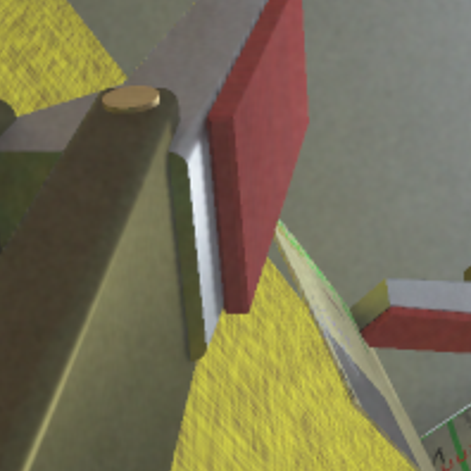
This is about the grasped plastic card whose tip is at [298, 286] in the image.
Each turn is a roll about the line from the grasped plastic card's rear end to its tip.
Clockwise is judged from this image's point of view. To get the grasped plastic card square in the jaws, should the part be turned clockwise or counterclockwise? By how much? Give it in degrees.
clockwise, 18°
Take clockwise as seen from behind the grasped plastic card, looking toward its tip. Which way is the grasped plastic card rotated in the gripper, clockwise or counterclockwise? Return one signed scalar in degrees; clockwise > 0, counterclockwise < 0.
18
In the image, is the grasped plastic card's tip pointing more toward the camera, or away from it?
toward
